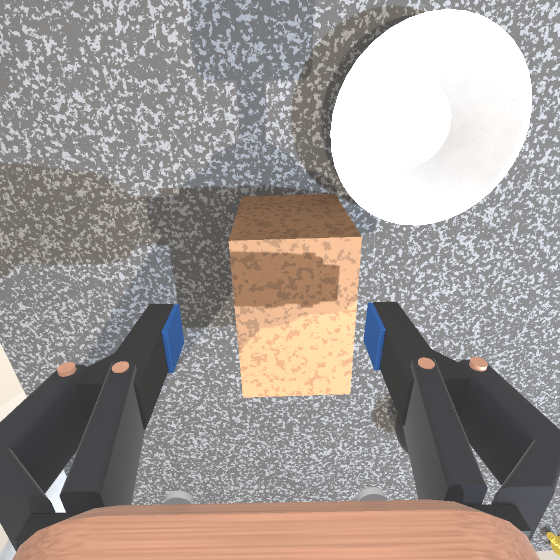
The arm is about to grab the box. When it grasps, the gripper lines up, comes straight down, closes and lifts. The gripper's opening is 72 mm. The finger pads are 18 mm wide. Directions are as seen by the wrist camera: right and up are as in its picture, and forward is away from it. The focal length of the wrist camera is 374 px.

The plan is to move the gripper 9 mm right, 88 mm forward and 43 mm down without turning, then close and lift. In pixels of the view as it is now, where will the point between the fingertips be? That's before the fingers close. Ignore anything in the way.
[291, 375]

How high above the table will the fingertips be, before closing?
51 mm

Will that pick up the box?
No.

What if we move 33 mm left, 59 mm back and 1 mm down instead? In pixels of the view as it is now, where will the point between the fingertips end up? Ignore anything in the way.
[130, 356]

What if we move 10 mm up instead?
[274, 297]
